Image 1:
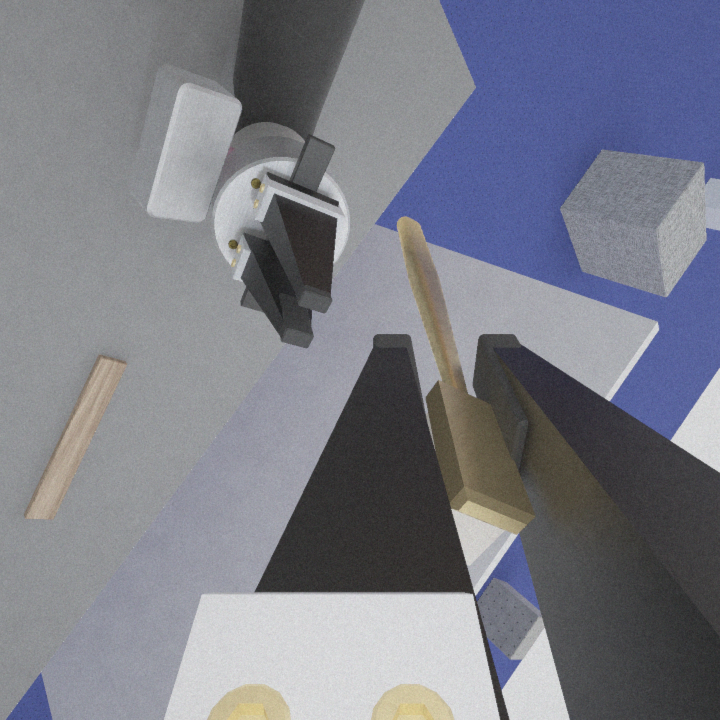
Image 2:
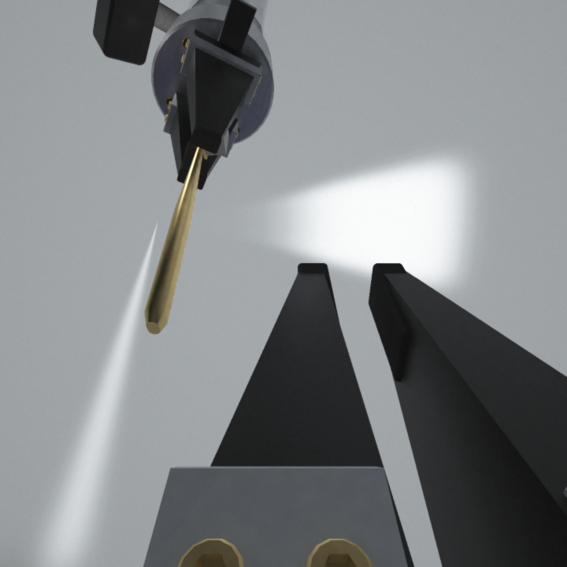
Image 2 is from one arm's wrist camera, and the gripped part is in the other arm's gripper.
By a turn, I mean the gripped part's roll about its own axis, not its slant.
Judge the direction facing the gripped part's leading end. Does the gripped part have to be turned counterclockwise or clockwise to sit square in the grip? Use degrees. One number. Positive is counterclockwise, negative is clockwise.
-28
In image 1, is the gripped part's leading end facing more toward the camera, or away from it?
away
